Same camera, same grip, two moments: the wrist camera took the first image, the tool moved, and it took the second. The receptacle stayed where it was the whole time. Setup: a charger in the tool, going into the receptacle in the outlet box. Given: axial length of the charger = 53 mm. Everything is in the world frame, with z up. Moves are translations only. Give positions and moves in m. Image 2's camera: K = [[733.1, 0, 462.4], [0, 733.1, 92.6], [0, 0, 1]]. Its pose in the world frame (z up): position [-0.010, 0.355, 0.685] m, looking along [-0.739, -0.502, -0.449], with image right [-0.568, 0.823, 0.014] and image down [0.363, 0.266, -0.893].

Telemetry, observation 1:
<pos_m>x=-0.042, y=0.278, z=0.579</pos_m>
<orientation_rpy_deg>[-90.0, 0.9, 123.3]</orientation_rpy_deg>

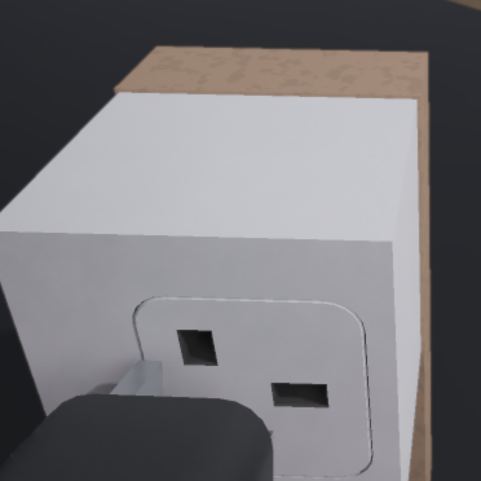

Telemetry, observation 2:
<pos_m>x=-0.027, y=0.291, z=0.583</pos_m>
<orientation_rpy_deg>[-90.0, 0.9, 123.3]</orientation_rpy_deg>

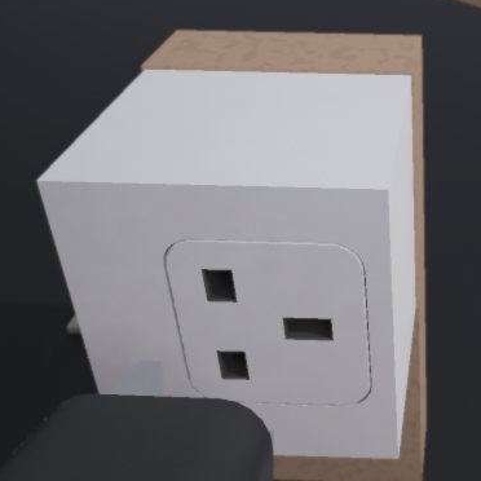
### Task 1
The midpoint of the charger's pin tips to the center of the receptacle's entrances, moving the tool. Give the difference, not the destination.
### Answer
x=-0.025, y=-0.011, z=-0.001
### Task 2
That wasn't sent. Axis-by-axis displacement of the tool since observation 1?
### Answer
x=0.015, y=0.013, z=0.004
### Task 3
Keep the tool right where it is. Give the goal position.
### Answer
x=-0.027, y=0.291, z=0.583
